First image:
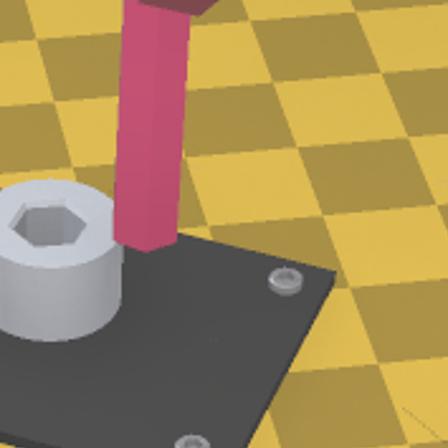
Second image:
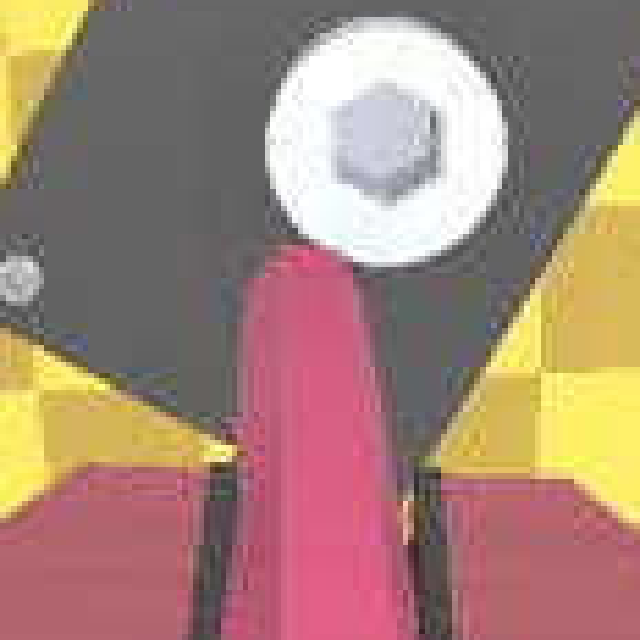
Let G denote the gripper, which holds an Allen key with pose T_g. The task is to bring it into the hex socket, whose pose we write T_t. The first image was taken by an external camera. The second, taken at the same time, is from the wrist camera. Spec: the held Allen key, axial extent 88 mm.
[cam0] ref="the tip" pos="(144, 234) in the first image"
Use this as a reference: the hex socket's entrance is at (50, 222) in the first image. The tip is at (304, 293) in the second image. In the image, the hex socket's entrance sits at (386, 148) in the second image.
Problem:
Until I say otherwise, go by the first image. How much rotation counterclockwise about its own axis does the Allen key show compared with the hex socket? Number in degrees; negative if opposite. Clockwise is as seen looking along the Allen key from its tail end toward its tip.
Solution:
21

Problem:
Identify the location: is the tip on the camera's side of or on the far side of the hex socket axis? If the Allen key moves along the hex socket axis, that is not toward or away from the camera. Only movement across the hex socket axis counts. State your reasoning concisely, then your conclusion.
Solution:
Tip at (144, 234), hex socket at (50, 222)
Gap along the axis ≈ 2.1 mm
Pushed straight in, it lands at (143, 247)
Its miss has a component of 22.2 px towards the camera
Scale that way ≈ 4.58 px/mm
Offset = 22.2 / 4.58 = 4.8 mm
Answer: camera's side

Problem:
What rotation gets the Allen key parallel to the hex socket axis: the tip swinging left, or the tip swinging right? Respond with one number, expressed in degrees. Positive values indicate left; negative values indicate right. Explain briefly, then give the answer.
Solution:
Tip at (144, 234)
30 mm back along its center line: (155, 41)
If it were straight, that would be at (151, 46)
The difference has a component of 3.6 px right
At about 7.9 px/mm, that's 3.6 / 7.9 = 0.5 mm
Its tail end leans asin(0.5 / 30) = 1° that way, so its tip points left
Answer: -1

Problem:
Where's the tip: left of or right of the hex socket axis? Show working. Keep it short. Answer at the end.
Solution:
Tip at (144, 234), hex socket at (50, 222)
Gap along the axis ≈ 2.1 mm
Pushed straight in, it lands at (143, 247)
Its miss has a component of 94.2 px right
Scale that way ≈ 7.49 px/mm
Offset = 94.2 / 7.49 = 12.6 mm
Answer: right

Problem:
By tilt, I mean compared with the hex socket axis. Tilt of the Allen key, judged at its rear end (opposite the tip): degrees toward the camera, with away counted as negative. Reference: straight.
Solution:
-3°
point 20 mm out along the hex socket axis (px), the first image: (51, 100)
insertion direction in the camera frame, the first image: [0.01, 0.76, 0.64]
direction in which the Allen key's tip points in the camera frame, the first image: [-0.01, 0.79, 0.61]
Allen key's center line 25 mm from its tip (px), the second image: (310, 409)
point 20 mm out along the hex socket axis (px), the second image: (395, 200)
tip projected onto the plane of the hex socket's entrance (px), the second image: (305, 286)

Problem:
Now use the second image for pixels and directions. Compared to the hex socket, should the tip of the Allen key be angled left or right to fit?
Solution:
Right.

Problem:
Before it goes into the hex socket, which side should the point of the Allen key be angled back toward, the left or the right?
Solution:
It should be angled back toward the right.
